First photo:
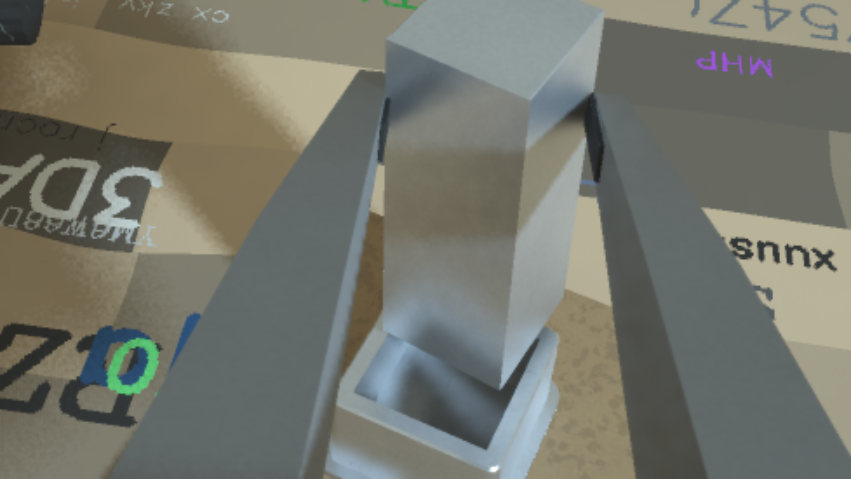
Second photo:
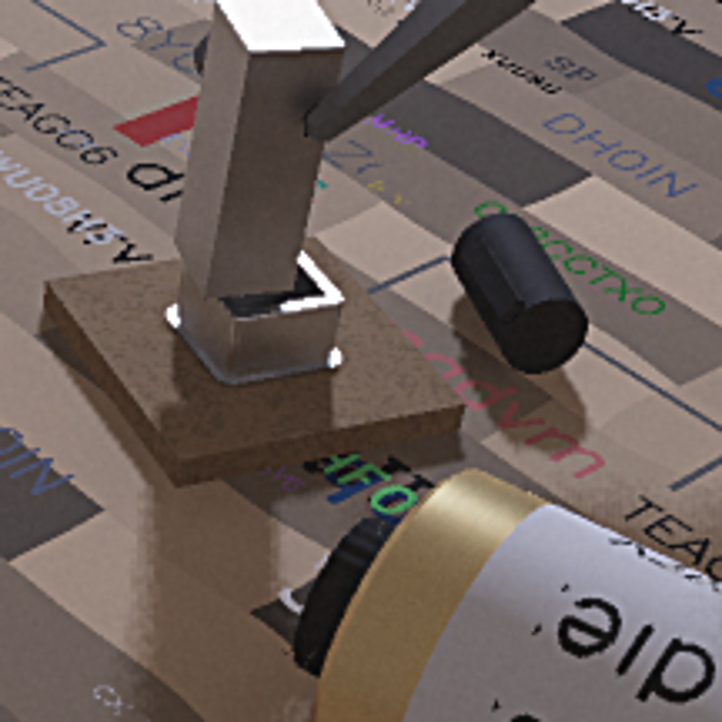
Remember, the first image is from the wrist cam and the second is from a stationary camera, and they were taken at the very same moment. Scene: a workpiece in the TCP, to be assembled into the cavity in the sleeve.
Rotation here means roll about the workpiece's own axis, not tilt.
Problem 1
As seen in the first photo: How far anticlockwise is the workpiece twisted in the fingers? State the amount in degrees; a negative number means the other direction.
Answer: -27.7
